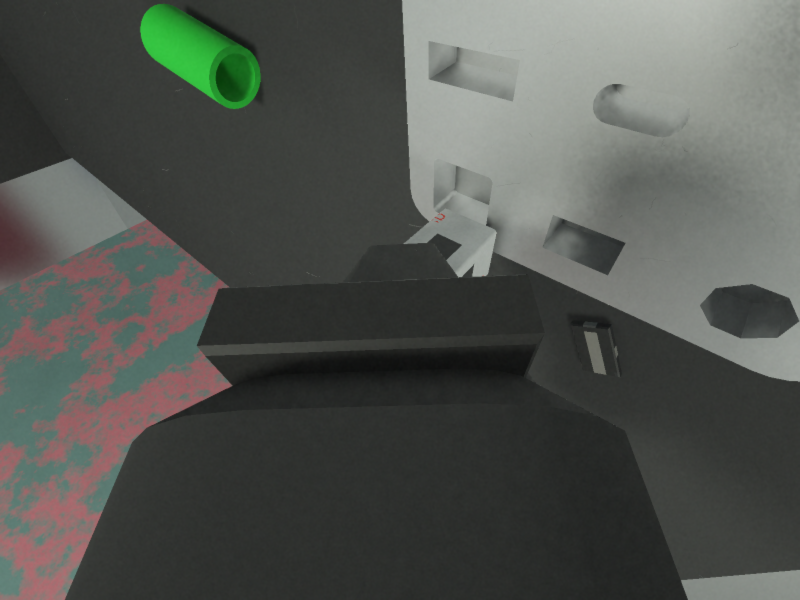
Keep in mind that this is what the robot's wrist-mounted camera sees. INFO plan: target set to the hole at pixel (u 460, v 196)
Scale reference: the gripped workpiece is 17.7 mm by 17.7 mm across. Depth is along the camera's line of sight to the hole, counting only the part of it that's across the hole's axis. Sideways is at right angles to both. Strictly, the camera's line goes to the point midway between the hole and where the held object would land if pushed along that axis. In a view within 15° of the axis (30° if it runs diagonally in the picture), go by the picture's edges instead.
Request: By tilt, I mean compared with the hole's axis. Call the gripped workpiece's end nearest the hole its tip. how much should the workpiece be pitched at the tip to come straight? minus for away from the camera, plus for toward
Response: +3°
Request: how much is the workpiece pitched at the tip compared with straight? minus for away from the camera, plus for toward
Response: -3°
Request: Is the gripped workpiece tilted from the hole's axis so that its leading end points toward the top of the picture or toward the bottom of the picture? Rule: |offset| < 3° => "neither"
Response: neither
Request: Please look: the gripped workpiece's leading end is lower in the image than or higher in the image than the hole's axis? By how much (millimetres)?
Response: lower, 10.8 mm
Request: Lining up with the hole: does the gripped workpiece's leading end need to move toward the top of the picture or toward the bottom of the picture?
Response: up
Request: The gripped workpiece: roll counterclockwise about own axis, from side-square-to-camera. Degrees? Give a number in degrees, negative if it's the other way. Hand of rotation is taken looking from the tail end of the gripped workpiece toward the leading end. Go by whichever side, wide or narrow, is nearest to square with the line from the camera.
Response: +29
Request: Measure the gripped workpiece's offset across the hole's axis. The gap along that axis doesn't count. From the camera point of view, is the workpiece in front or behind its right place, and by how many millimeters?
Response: Behind, 8.7 mm
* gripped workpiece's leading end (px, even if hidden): (467,241)
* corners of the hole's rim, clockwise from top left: (434,157), (493,178), (484,233), (433,210)
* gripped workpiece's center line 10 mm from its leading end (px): (449,259)
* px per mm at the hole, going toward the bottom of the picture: 3.5
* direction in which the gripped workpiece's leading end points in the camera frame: [0.63, -0.60, 0.50]
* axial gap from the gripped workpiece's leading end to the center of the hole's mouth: 2.1 mm
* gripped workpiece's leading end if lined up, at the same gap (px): (456,200)
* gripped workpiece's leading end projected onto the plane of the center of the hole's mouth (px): (471,237)
